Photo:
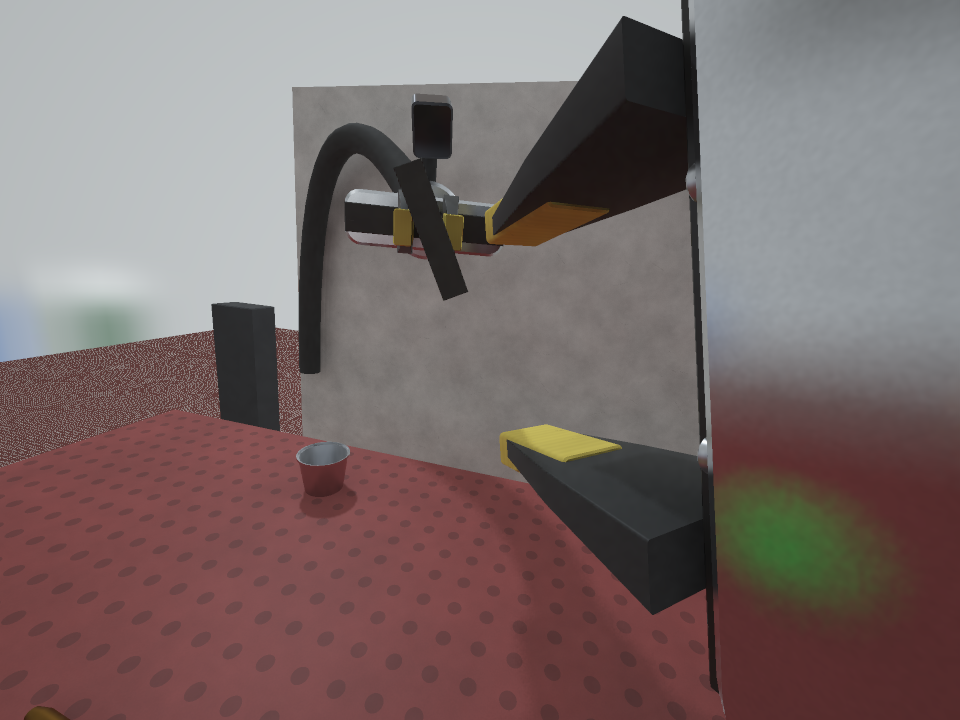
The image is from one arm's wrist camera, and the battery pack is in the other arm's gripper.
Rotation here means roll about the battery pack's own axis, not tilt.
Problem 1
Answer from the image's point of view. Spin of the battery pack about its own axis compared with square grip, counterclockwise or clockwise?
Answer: Counterclockwise
